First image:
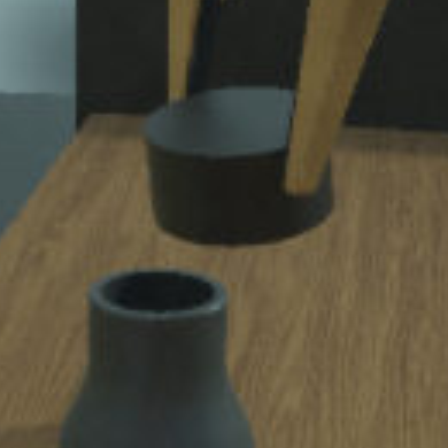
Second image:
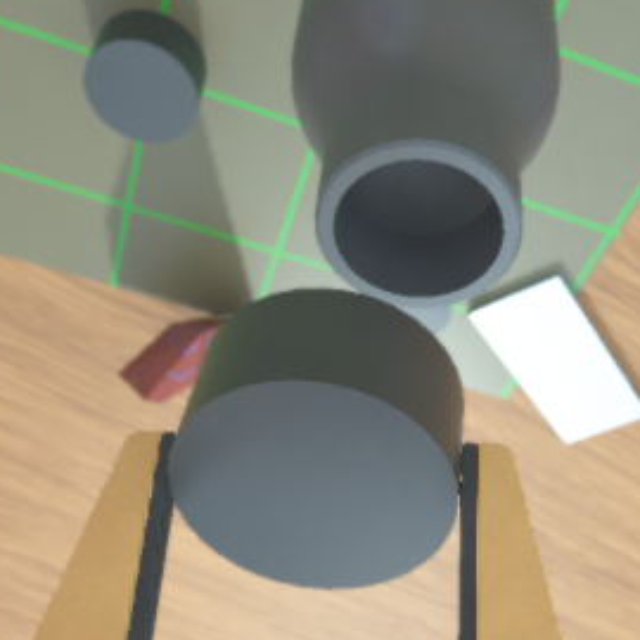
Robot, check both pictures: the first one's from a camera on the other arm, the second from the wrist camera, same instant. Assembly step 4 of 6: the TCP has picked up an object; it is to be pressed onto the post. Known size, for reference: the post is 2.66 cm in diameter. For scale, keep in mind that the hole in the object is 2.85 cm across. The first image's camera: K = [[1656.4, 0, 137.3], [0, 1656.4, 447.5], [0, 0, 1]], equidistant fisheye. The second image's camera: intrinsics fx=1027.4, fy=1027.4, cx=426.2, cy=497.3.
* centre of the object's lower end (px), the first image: [243, 208]
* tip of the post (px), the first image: [157, 291]
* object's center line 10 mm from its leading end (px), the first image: [239, 158]
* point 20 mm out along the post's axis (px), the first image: [158, 190]
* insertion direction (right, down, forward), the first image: [0.00, 0.89, 0.45]
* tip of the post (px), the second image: [418, 233]
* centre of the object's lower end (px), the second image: [332, 398]
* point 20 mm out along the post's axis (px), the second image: [413, 344]
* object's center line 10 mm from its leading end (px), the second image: [322, 451]
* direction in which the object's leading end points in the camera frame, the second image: [0.06, -0.70, 0.71]
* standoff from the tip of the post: 17.8 mm
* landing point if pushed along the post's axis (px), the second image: [343, 302]
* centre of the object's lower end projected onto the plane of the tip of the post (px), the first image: [240, 298]

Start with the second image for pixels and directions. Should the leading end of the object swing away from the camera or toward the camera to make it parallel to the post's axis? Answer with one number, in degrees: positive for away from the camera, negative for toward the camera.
-8

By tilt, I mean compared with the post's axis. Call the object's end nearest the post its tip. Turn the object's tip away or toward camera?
toward

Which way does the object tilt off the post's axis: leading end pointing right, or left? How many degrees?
3° right

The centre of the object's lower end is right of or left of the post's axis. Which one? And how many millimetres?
9.2 mm left

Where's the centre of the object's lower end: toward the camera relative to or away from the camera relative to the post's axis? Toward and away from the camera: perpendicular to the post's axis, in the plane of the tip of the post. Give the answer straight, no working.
away

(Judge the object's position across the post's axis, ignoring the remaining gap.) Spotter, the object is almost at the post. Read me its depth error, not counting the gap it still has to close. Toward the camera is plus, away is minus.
-12.9 mm

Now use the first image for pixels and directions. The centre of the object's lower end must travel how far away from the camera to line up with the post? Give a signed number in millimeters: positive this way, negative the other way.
2.5

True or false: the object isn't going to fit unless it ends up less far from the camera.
False

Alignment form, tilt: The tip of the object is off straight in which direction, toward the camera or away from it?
The tip is off straight by 6° away from the camera.

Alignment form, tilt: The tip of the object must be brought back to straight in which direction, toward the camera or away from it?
The tip must be brought back 6° toward the camera.
